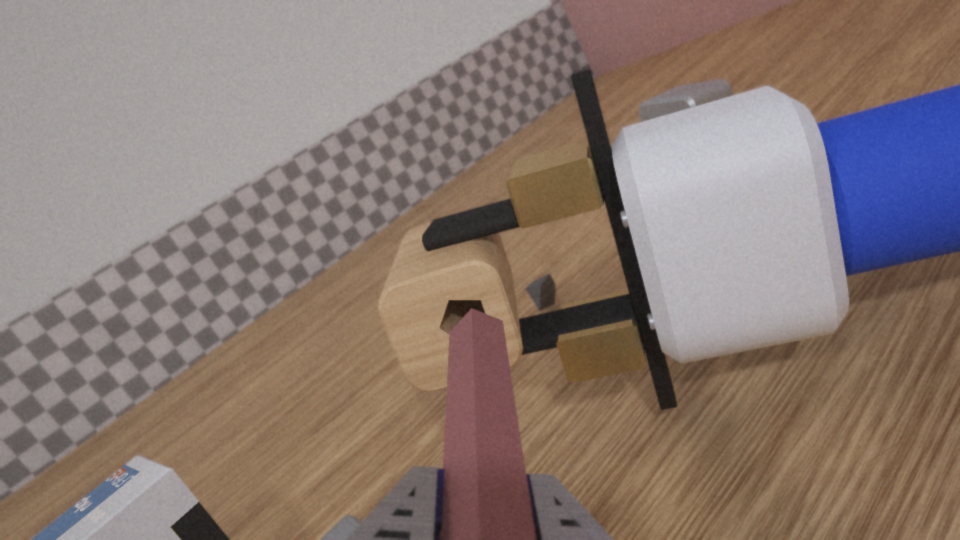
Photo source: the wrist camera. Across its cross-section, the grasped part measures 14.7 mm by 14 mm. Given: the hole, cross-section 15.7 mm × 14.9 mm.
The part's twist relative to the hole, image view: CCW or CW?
CW
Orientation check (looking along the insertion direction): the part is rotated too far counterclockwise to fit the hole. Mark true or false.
False
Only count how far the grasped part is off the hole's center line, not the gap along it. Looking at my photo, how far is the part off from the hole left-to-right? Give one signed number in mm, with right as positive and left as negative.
+3.9 mm
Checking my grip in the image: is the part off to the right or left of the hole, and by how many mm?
Right, 3.9 mm
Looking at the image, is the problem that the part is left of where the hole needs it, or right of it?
It's right of it.
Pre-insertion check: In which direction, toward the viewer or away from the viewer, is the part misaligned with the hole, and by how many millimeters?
Toward the viewer, 5.4 mm
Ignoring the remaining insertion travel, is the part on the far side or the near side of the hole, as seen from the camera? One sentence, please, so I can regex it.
It is on the near side.
